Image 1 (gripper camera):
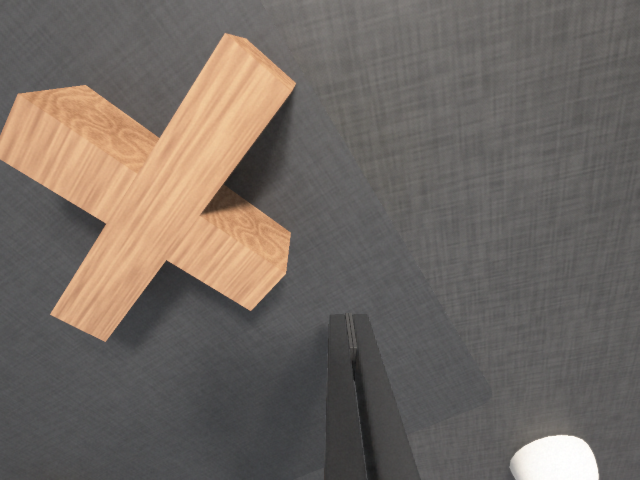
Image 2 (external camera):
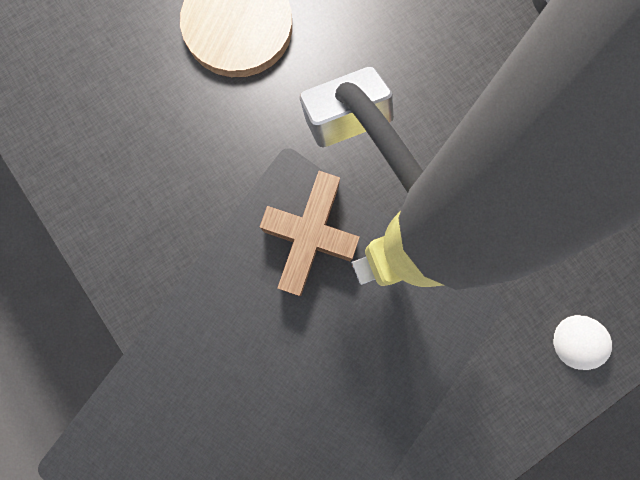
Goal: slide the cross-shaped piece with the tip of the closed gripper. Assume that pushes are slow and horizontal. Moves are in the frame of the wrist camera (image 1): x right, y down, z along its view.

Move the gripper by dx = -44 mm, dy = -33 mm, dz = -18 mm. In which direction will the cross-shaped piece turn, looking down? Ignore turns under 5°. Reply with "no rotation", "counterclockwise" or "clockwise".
no rotation
